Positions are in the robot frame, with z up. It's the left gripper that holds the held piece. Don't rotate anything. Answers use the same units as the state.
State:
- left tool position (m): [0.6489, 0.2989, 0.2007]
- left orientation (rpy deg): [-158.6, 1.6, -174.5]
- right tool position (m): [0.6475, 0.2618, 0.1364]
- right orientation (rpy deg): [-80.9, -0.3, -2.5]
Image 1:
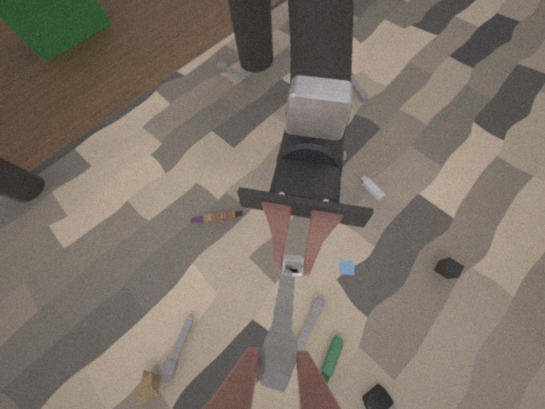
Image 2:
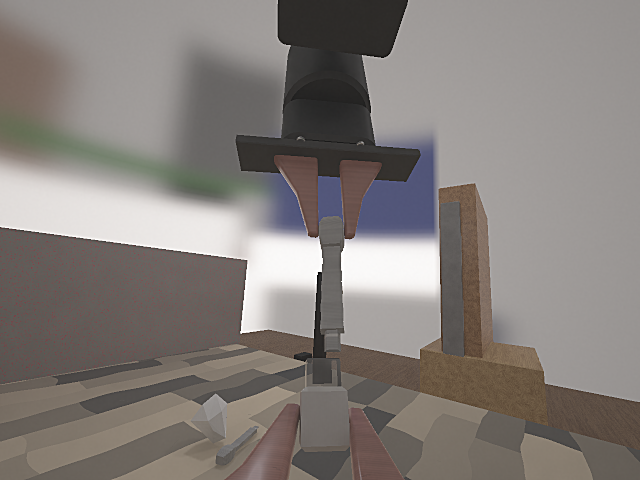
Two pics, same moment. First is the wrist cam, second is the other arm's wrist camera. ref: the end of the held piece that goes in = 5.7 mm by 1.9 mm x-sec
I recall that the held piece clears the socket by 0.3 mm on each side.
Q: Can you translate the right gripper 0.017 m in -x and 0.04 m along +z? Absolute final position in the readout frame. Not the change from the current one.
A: [0.6305, 0.2618, 0.1764]
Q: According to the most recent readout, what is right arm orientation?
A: [-80.9, -0.3, -2.5]
